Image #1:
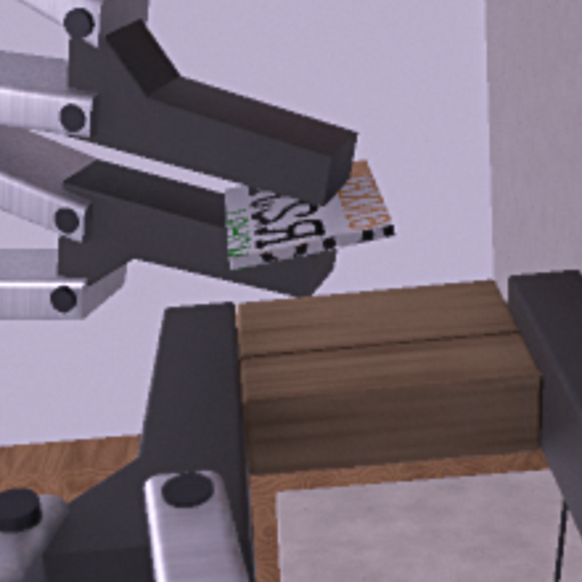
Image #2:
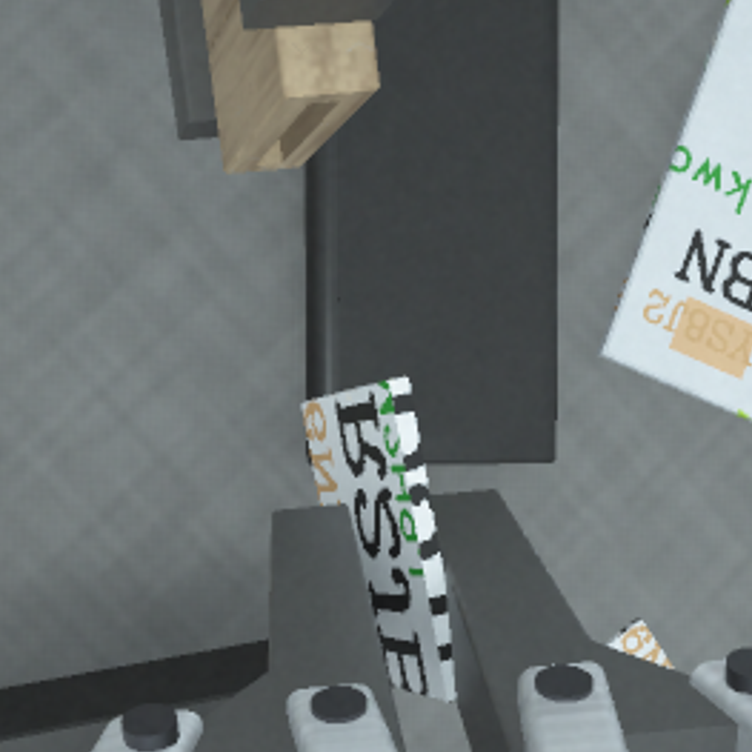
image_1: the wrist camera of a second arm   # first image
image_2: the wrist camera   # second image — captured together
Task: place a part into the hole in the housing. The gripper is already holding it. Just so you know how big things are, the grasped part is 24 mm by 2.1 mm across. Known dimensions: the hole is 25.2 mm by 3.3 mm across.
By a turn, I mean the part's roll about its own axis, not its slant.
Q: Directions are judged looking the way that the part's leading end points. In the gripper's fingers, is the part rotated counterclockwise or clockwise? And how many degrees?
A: 19° clockwise

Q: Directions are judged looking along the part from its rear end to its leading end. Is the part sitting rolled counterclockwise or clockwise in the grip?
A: clockwise
